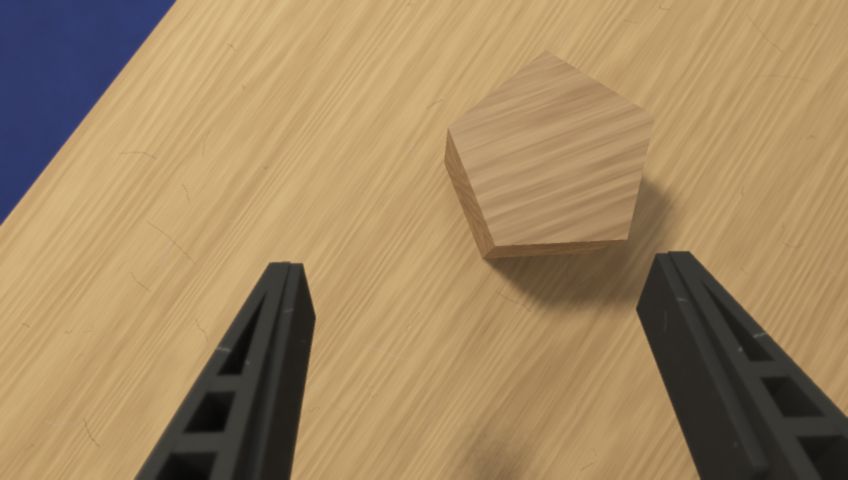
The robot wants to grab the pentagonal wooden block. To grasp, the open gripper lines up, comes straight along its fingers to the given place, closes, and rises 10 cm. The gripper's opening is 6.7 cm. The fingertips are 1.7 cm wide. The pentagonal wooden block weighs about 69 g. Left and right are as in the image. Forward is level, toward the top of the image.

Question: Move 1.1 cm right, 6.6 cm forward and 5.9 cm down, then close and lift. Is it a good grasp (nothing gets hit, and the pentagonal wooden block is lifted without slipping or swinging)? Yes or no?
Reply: No

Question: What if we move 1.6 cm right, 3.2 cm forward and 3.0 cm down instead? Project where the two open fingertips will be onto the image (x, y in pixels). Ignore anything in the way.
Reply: (398, 170) and (656, 163)

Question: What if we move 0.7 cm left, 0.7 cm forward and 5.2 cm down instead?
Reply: (322, 273) and (550, 267)

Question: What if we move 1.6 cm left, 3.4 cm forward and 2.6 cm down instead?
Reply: (270, 159) and (533, 151)

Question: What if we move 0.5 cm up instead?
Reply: (305, 289) and (653, 280)

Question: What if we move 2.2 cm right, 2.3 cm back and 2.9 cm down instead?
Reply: (422, 388) and (694, 381)

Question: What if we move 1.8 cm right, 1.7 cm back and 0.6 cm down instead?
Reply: (398, 372) and (722, 363)

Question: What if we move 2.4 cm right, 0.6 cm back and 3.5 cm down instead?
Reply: (429, 319) and (685, 312)

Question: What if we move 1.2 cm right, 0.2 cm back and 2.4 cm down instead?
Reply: (378, 301) and (655, 294)
